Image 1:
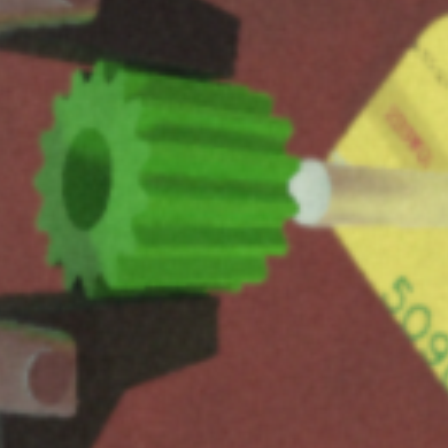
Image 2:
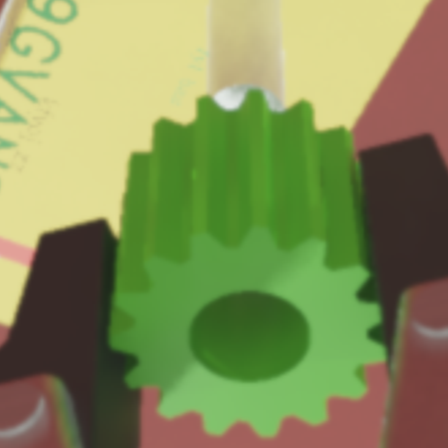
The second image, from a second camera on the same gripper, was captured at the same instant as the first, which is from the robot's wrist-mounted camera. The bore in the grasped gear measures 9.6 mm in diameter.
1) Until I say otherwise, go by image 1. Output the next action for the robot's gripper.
It's lined up and straight, so push it straight on.
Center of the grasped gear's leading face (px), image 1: [232, 188]
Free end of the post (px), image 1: [307, 192]
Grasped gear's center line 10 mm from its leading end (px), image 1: [158, 183]
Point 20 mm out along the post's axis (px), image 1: [171, 184]
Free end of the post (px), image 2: [245, 118]
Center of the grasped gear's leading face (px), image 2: [246, 193]
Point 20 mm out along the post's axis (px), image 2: [247, 253]
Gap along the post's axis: 12 mm
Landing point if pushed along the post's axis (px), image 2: [245, 118]
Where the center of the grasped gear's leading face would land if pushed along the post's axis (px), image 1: [307, 192]
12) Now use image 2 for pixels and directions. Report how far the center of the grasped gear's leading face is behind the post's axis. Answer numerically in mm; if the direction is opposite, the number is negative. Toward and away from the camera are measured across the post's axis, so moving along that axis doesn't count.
0
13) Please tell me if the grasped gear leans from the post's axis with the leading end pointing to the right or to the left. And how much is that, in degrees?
0 deg
